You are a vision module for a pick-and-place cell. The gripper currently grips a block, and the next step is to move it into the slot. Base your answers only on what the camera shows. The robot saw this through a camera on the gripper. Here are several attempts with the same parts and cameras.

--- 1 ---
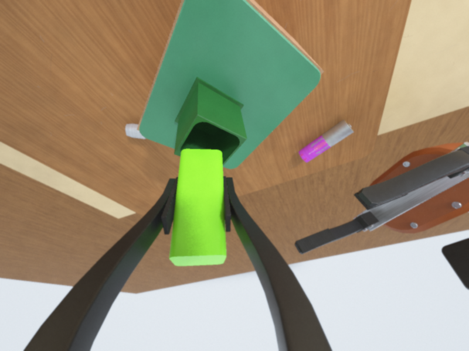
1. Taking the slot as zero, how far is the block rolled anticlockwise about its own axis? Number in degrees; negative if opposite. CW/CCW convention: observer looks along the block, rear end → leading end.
28
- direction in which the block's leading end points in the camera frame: [-0.06, -0.84, 0.54]

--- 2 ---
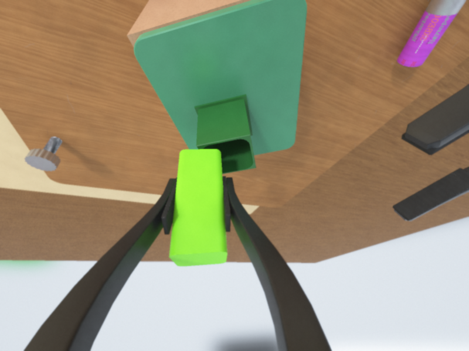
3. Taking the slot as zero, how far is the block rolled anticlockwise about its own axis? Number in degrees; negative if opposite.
-15
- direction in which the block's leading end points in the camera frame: [-0.08, -0.82, 0.57]
